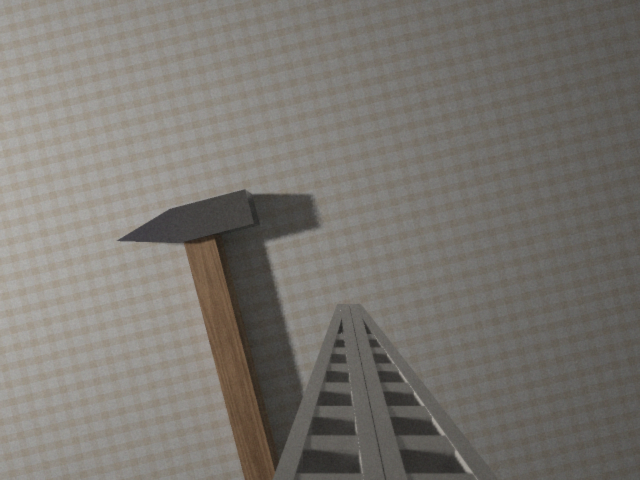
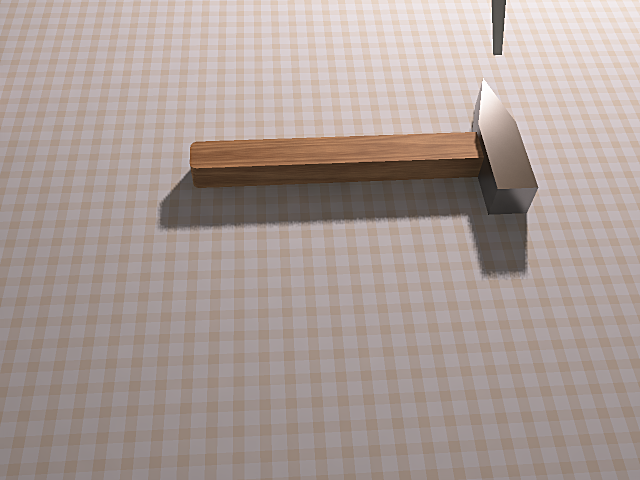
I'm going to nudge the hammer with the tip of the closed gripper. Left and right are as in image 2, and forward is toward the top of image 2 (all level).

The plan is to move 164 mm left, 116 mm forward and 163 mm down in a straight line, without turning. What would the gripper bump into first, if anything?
Nothing
